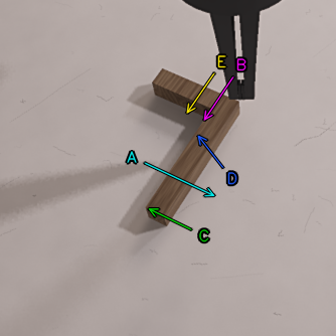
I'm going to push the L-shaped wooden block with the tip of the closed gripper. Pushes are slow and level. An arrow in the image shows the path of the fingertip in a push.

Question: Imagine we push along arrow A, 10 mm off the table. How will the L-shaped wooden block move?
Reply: It slides, and turns counterclockwise by about 35° (seen from above).
